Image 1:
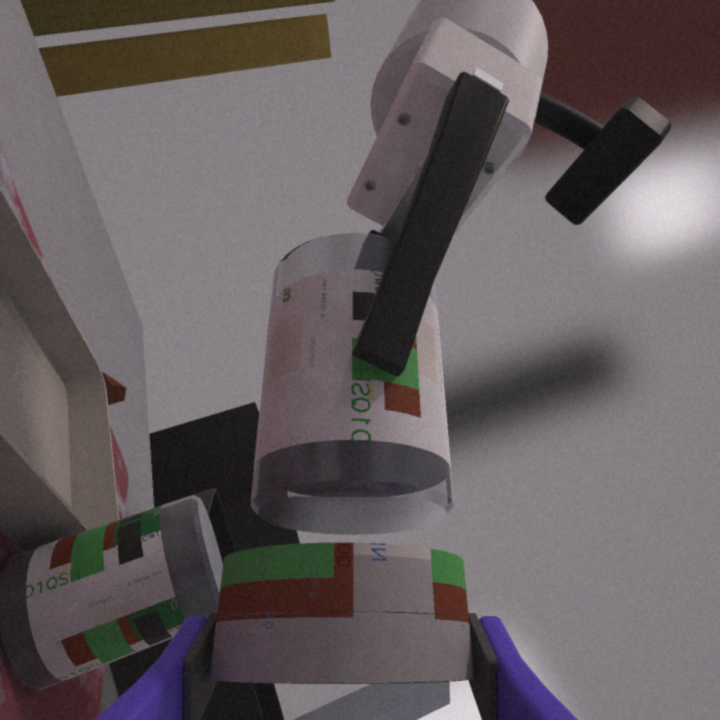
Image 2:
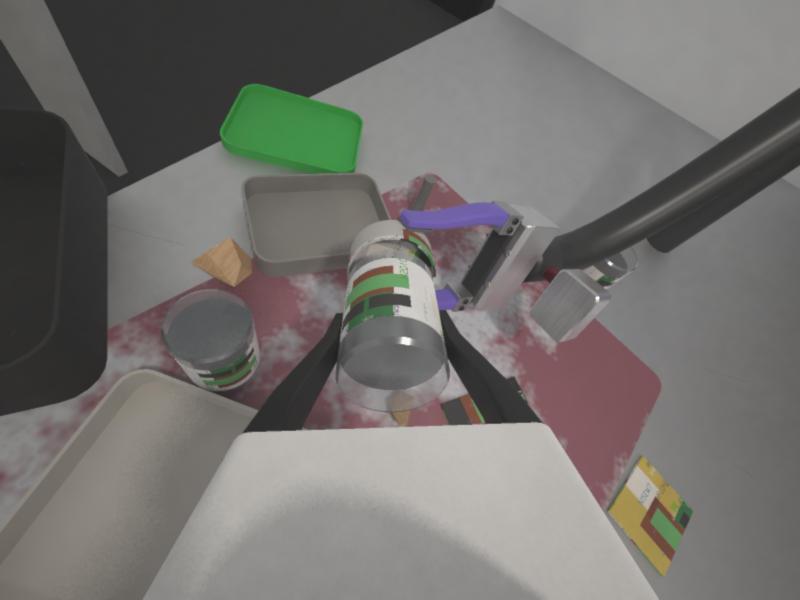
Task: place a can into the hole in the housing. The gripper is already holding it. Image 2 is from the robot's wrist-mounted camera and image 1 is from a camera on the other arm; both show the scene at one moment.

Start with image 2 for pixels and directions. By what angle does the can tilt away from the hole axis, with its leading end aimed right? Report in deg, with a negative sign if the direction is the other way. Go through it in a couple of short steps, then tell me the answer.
Leading end at [390, 284]
50 mm back along its center line: [392, 342]
If it were straight, that would be at [392, 342]
The difference has a component of 0.0 px right
At about 1.96 px/mm, that's 0.0 / 1.96 = 0.0 mm
Its tail end leans asin(0.0 / 50) = 0° that way
Answer: 0
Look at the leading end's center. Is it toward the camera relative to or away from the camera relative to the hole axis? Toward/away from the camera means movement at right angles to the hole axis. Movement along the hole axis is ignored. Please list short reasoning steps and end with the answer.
Image 2: leading end at [390, 284], hole at [391, 277]
Image 1: leading end at [352, 516], hole at [344, 564]
Let g be the gap along the axis, d the offset away from image 2's camera, and s the offset to the right in image 2
s ≈ -0.7 mm
In image 2 it looks 4.8 mm out along the axis: 0.57 g + 0.82 d = 4.8
In image 1 it looks 11.5 mm out along the axis: 0.99 g + 0.05 d + 0.13 s = 11.5
Solving: g = 11.8 mm, d = -2.4 mm
Answer: Toward
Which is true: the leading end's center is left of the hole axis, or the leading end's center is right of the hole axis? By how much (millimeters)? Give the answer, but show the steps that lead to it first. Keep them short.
Leading end at [390, 284], hole at [391, 277]
Gap along the axis ≈ 11.8 mm
Pushed straight in, it lands at [390, 274]
Its miss has a component of 1.1 px left
Scale that way ≈ 1.54 px/mm
Offset = 1.1 / 1.54 = 0.7 mm
Answer: Left, 0.7 mm
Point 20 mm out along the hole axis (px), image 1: [345, 483]
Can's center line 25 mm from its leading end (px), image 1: [353, 426]
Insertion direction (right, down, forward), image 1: [0.00, 0.87, -0.48]
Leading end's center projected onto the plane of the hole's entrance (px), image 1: [352, 564]
